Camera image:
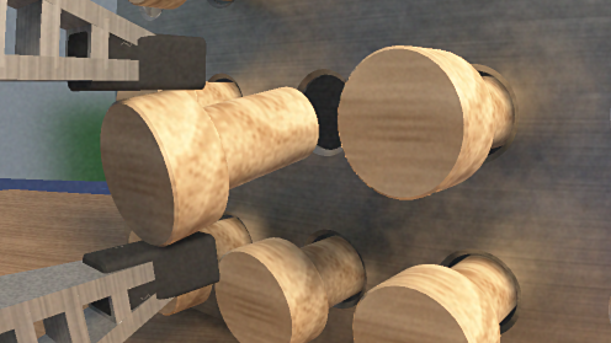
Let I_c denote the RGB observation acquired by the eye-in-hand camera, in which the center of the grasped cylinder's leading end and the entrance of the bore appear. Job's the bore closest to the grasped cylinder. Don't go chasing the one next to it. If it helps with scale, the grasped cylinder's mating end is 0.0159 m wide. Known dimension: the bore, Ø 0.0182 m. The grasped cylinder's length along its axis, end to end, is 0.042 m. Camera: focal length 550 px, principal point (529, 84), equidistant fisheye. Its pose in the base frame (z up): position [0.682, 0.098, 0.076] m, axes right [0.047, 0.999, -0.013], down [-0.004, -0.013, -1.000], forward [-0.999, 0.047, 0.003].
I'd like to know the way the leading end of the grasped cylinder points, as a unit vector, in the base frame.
[-0.92, 0.37, 0.16]

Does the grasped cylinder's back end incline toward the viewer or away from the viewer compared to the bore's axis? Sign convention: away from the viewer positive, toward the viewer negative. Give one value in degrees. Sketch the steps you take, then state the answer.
If it were straight, the grasped cylinder would be seen about 43° from end-on
It's seen about 45° from end-on
Its back end leans 45 - 43 = 2° away from the viewer, so its leading end points toward the viewer
=> 2

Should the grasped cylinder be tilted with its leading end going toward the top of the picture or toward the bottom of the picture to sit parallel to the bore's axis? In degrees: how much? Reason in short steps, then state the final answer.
Leading end at (295, 122)
30 mm back along its center line: (186, 158)
If it were straight, that would be at (184, 131)
The difference has a component of 27.1 px toward the bottom of the picture
At about 5.75 px/mm, that's 27.1 / 5.75 = 4.7 mm
Its back end leans asin(4.7 / 30) = 9° that way, so its leading end points toward the top of the picture
=> Down, 9°

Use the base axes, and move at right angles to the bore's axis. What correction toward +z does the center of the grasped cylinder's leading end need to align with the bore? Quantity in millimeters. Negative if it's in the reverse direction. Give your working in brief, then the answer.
Move toward the bottom of the picture ≈ -1.7 mm, along [0.03, 0.07, -1.00]
Move away from the viewer ≈ 3.5 mm, along [-0.36, -0.93, -0.07]
z: -1.7 × -1.0 + 3.5 × -0.07 = 1.5 mm
=> 1.5

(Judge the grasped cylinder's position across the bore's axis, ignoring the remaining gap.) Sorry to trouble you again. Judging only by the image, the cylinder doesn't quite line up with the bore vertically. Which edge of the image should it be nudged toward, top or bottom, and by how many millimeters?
Top, 1.7 mm

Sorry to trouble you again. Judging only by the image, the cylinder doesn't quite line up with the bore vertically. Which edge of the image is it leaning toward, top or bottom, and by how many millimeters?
Bottom, 1.7 mm

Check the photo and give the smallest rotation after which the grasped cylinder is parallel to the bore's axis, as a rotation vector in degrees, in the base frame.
[-3, -9, 1]

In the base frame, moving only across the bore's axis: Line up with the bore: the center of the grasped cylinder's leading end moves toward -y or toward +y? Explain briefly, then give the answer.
Move toward the bottom of the picture ≈ -1.7 mm, along [0.03, 0.07, -1.00]
Move away from the viewer ≈ 3.5 mm, along [-0.36, -0.93, -0.07]
y: -1.7 × 0.07 + 3.5 × -0.93 = -3.4 mm
=> -y

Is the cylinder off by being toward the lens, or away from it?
Toward the lens, 3.5 mm.

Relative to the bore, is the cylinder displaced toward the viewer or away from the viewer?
Toward the viewer

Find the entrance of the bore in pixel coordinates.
(323, 112)

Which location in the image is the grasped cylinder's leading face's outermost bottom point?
(301, 150)

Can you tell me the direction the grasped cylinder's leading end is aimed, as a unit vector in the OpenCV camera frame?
[0.32, -0.16, 0.93]

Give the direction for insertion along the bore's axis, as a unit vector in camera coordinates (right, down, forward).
[0.32, 0.00, 0.95]

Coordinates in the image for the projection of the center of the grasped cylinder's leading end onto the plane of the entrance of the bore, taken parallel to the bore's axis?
(335, 118)
